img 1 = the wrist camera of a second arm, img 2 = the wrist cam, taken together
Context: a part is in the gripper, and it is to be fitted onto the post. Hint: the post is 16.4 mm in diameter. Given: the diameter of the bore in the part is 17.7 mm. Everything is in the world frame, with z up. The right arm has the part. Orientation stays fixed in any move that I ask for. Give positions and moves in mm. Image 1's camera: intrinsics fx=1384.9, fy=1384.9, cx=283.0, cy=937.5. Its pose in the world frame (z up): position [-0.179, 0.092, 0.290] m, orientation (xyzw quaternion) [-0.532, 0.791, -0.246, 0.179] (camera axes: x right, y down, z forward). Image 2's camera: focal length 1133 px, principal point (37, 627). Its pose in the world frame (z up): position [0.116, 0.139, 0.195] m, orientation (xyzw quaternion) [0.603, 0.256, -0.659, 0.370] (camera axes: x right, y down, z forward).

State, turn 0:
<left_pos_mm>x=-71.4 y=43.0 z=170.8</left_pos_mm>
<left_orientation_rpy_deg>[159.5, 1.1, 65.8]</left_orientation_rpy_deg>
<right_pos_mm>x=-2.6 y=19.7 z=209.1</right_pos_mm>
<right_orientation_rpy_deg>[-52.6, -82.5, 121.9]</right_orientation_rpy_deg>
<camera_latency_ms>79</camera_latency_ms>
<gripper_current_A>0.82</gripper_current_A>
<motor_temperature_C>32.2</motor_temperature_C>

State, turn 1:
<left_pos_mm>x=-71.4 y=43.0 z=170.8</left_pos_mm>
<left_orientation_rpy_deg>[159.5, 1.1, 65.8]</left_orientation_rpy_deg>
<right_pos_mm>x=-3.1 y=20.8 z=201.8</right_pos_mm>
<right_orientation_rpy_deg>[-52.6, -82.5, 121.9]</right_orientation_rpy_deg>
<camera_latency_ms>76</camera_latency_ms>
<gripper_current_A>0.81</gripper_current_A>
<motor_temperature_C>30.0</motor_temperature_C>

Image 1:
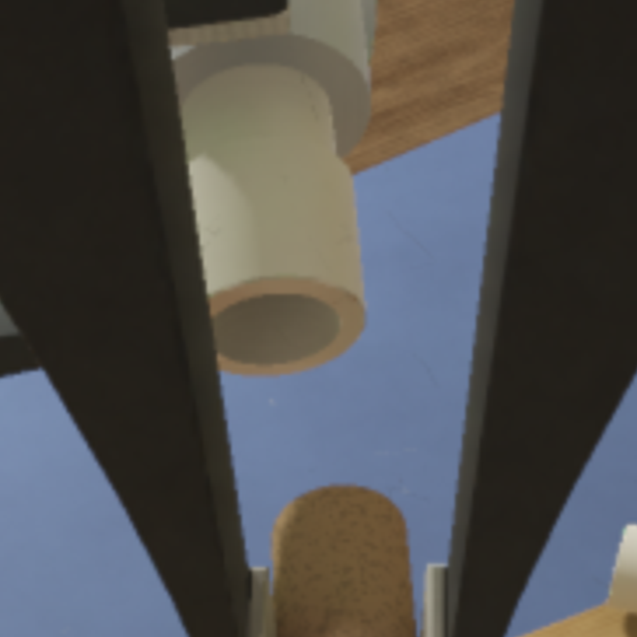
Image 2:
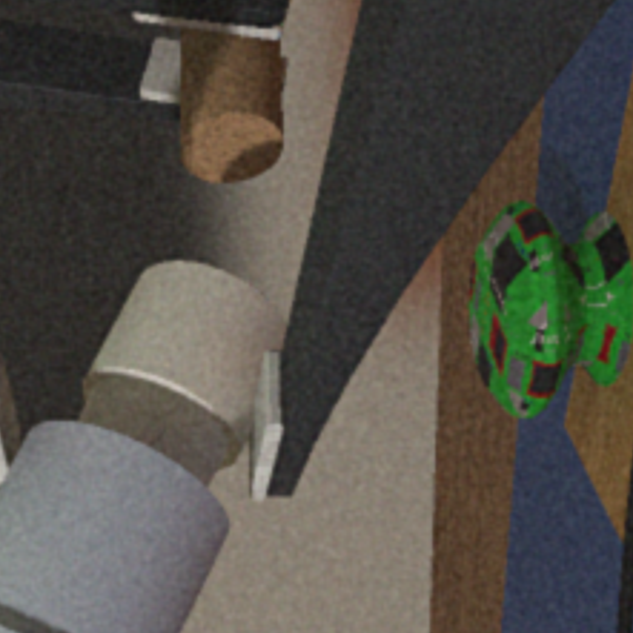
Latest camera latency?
76 ms
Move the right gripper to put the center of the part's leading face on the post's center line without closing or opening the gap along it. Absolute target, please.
x=-5.3 y=14.1 z=198.9
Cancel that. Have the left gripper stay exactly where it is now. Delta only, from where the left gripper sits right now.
x=0.0 y=0.0 z=0.0
